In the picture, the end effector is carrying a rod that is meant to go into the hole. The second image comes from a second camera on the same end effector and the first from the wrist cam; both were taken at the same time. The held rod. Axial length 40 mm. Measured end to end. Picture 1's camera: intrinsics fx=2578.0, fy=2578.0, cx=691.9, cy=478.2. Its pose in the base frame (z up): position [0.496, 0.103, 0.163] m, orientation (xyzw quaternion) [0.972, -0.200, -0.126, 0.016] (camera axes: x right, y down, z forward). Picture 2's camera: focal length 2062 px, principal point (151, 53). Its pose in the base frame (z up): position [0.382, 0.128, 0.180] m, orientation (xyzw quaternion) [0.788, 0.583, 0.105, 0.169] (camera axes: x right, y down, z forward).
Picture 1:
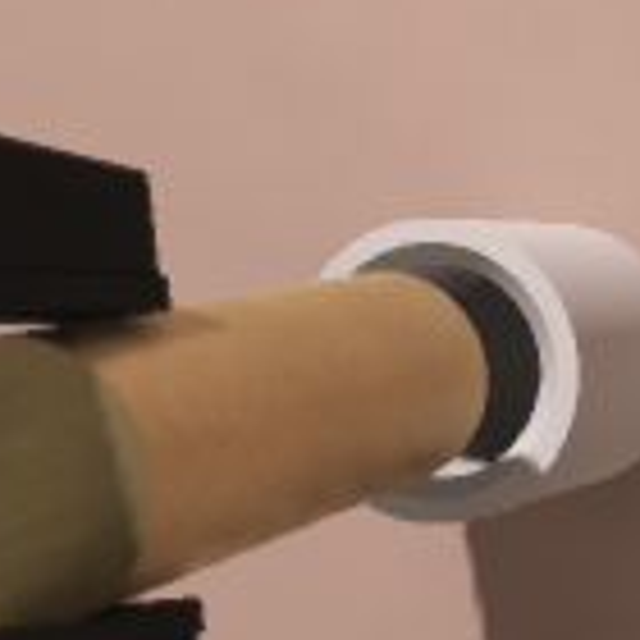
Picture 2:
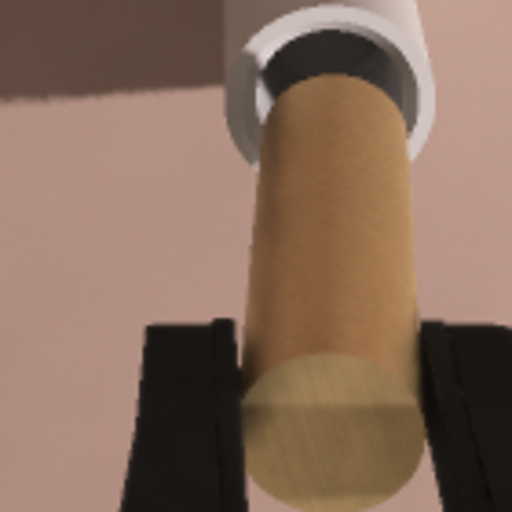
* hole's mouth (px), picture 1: (431, 372)
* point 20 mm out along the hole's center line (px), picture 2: (343, 219)
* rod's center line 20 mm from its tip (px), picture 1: (231, 422)
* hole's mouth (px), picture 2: (329, 103)
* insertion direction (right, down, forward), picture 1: [0.24, -0.08, 0.97]

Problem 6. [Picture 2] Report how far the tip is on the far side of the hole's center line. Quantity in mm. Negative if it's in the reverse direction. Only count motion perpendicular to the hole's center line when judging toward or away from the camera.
0.0

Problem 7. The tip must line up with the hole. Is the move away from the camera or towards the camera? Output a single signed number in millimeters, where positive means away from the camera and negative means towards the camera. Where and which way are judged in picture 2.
0.0

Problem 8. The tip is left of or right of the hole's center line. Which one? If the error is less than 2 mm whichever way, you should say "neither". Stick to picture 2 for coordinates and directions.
neither
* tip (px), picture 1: (385, 378)
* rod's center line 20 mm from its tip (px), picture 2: (332, 268)
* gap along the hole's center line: 7.1 mm
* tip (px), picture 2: (334, 141)
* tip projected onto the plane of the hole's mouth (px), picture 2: (329, 103)
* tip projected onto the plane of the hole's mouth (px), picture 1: (431, 372)

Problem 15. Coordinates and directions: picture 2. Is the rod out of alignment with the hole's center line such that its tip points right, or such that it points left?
right
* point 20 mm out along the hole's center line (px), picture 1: (289, 389)
